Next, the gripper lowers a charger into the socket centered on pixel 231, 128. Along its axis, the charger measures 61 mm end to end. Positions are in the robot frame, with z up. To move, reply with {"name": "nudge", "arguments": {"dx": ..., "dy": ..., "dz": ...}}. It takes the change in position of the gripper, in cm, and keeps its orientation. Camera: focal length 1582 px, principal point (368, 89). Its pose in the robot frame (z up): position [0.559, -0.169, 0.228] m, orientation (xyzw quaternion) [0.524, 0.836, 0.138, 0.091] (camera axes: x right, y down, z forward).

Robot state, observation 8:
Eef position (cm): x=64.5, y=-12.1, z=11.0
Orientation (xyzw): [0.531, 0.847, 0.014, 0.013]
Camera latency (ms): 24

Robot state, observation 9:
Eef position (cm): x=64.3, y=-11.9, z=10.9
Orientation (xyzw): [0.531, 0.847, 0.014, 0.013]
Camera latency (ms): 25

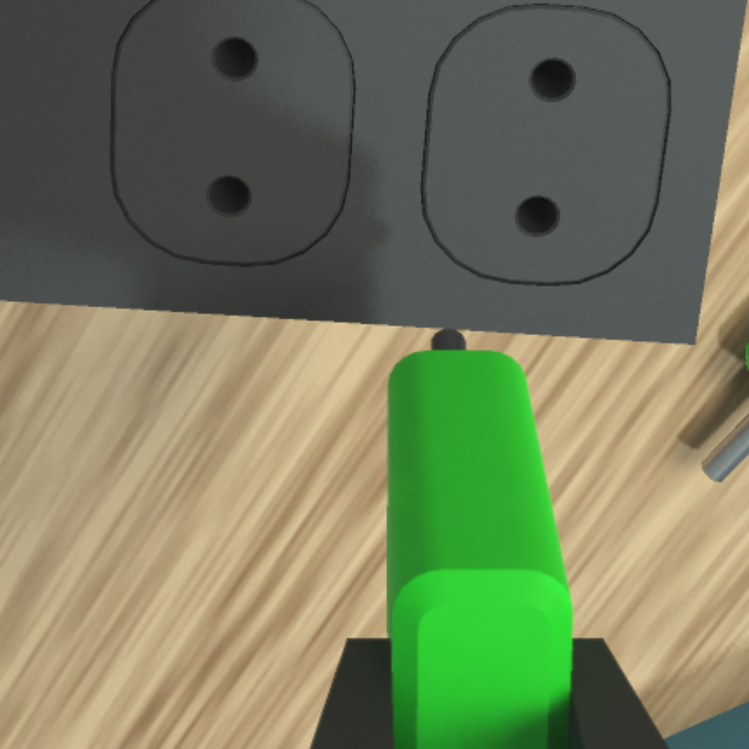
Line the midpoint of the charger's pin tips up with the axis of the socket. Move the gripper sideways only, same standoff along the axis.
{"name": "nudge", "arguments": {"dx": -1.4, "dy": -3.7, "dz": 0.0}}

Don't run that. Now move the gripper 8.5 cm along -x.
{"name": "nudge", "arguments": {"dx": -8.5, "dy": 0.0, "dz": 0.0}}
